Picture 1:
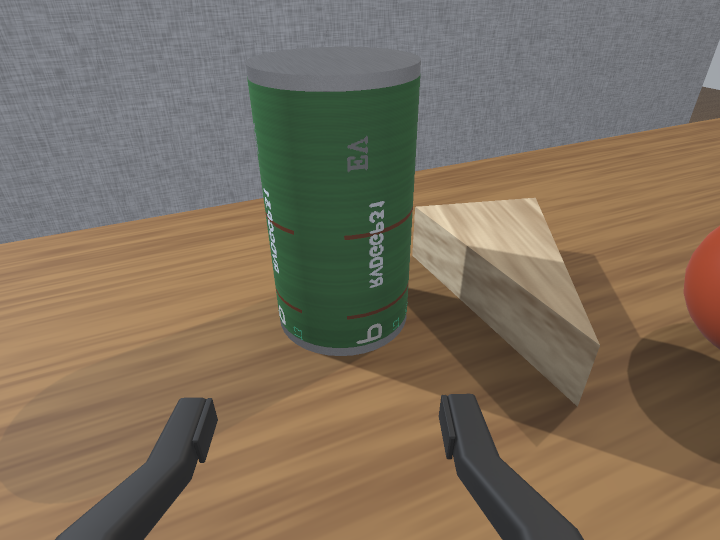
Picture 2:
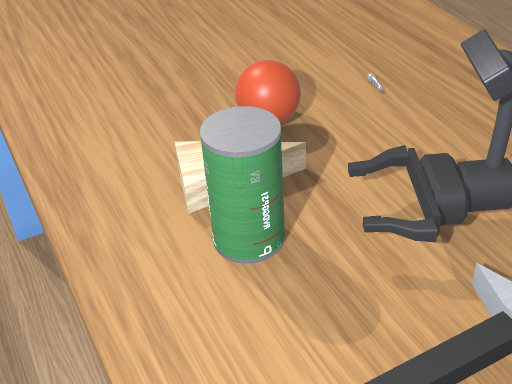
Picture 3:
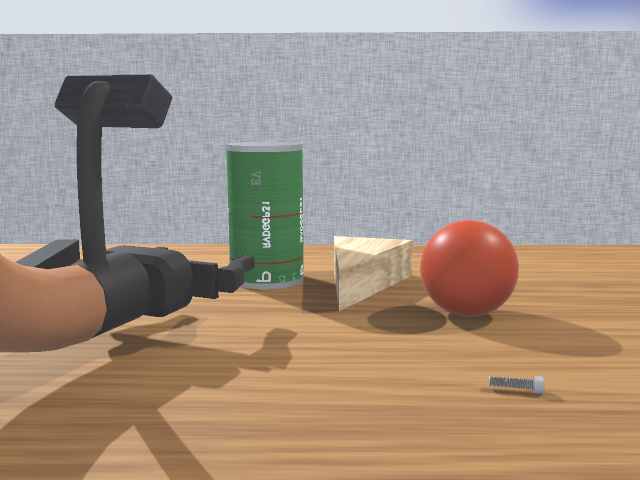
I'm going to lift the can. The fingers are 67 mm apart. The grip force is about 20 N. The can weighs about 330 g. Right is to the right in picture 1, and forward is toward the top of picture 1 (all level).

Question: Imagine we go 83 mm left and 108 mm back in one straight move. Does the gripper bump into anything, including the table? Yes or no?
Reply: No
